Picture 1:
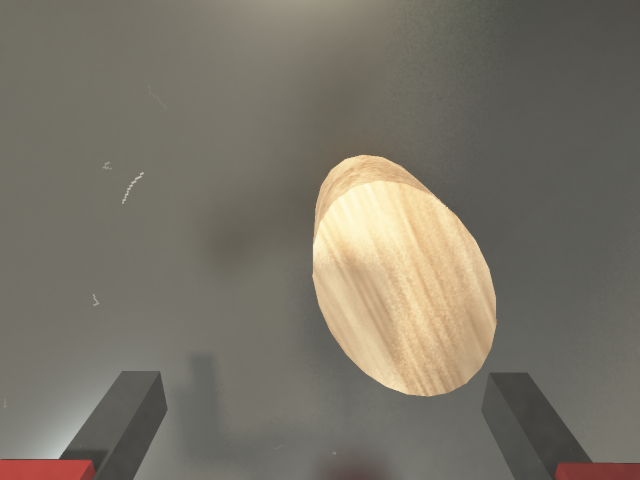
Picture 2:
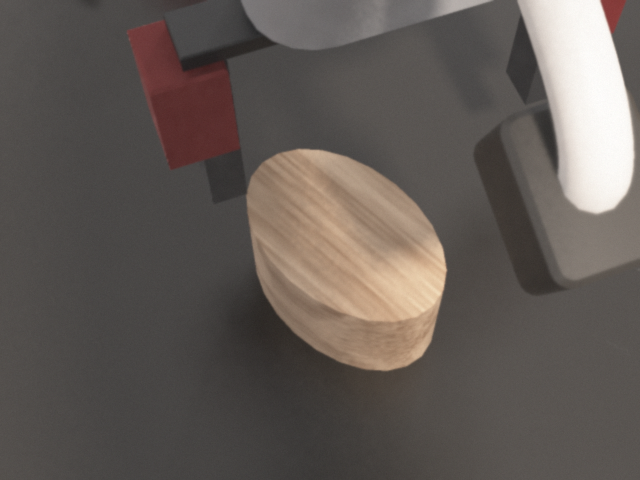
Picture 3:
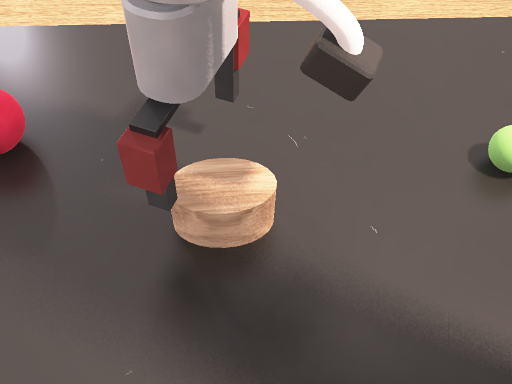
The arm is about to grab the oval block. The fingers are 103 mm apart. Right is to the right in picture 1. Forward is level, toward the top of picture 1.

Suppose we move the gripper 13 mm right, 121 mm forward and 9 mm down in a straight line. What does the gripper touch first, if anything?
Nothing
